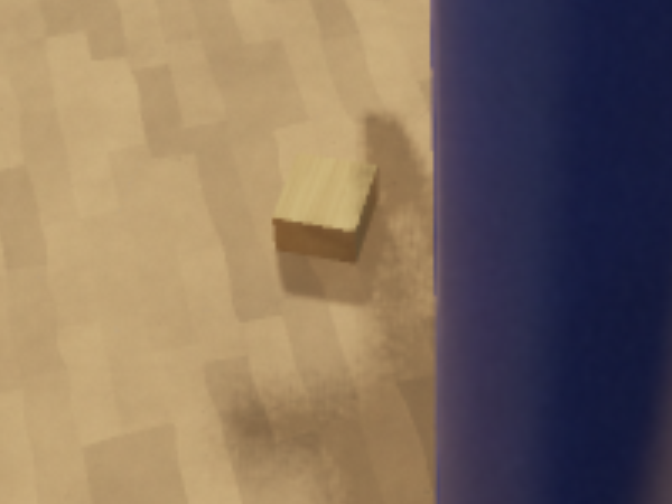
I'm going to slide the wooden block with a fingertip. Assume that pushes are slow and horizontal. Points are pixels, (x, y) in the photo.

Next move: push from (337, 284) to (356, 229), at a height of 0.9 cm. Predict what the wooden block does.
It slides, and turns counterclockwise by about 15° (seen from above).
